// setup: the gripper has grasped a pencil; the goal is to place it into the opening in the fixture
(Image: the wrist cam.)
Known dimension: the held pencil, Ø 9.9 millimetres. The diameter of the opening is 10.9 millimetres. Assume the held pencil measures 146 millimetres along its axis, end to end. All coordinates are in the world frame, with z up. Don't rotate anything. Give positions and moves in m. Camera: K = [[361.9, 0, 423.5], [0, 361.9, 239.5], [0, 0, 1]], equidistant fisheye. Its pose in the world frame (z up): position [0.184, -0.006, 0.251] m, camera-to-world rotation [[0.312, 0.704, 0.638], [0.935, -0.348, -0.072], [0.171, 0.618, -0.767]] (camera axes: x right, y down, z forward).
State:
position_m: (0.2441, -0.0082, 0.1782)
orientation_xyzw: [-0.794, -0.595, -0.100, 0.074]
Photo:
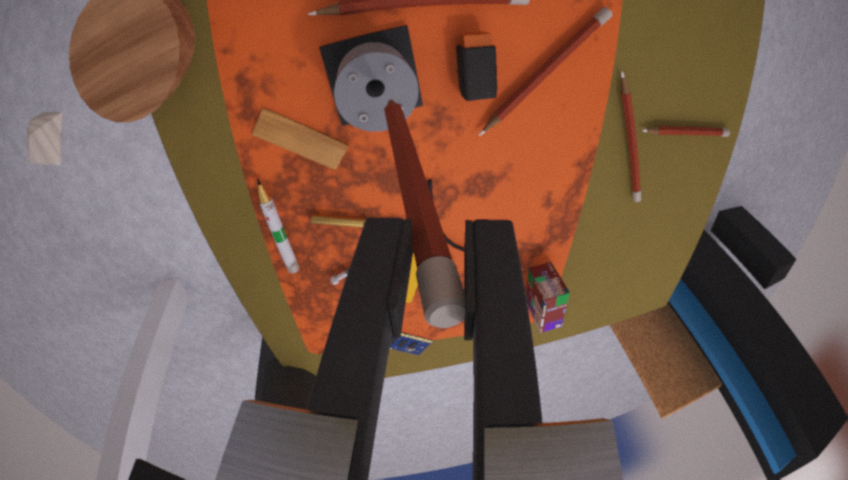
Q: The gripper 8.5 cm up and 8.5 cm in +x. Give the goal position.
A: (0.3291, -0.0082, 0.2632)

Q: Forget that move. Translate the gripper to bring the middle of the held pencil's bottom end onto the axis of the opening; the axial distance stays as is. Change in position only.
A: (-0.0065, -0.0056, 0.0000)

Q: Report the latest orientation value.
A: [-0.794, -0.595, -0.100, 0.074]
